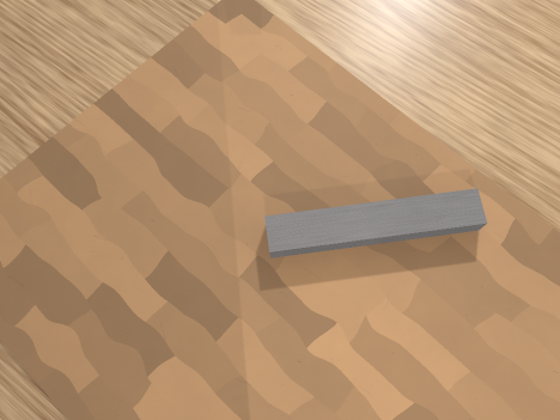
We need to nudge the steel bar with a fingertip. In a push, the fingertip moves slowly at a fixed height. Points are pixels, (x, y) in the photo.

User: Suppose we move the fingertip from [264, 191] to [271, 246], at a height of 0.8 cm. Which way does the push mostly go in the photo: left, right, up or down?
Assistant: down

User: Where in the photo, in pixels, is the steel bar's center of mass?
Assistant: [373, 223]

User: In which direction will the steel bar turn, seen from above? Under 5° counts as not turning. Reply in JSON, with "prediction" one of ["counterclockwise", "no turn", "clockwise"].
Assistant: {"prediction": "counterclockwise"}
